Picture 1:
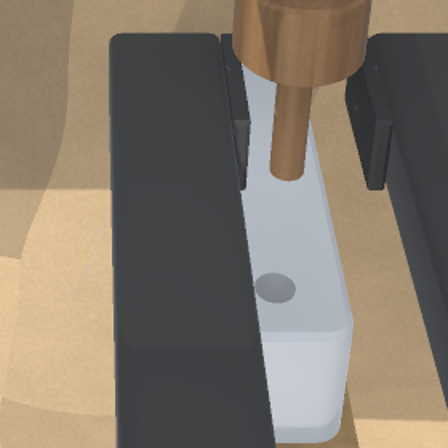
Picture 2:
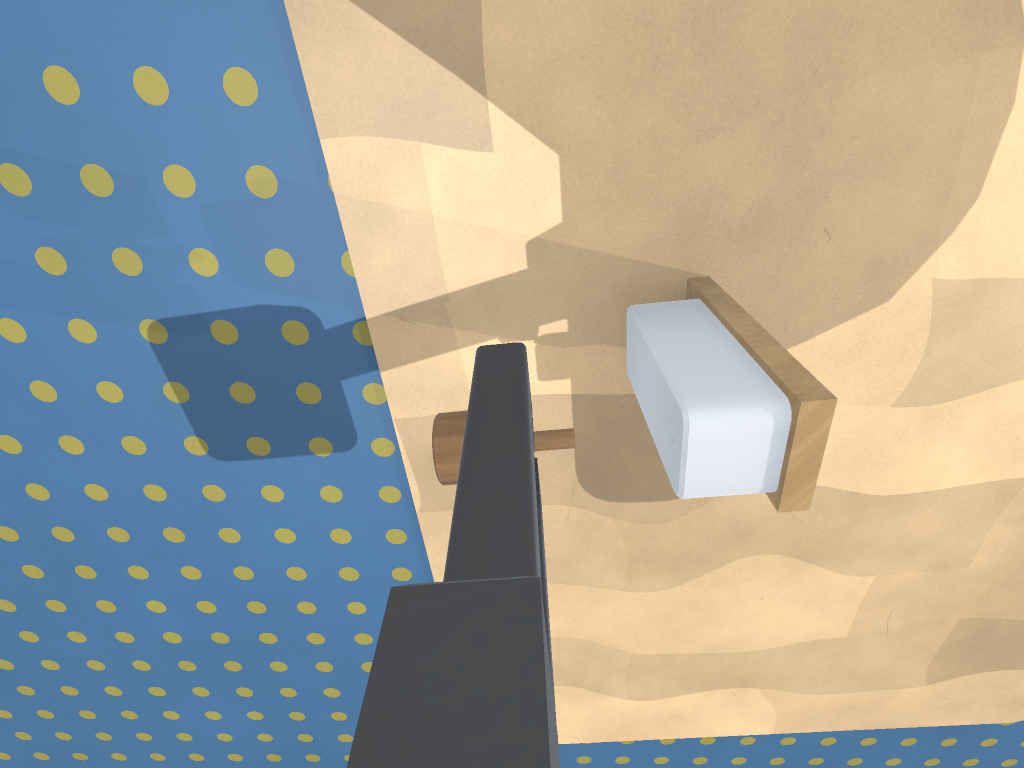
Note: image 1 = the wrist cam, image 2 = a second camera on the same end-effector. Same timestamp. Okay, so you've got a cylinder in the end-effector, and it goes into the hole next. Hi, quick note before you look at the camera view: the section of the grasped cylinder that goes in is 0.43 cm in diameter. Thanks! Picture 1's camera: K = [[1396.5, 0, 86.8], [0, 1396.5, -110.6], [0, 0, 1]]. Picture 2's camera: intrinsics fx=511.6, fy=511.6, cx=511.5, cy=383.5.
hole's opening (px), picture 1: (275,287)
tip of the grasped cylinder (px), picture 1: (286,169)
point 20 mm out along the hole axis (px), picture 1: (285,172)
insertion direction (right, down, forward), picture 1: [0.00, 0.87, 0.50]
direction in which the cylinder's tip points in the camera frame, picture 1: [0.00, 0.87, 0.50]
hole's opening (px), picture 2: (671,429)
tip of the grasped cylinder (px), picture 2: (574,438)
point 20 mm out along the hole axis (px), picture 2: (577,437)
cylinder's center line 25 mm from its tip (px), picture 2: (459,447)
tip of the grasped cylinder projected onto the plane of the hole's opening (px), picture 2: (671,430)
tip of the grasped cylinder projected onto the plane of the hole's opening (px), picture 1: (275,288)
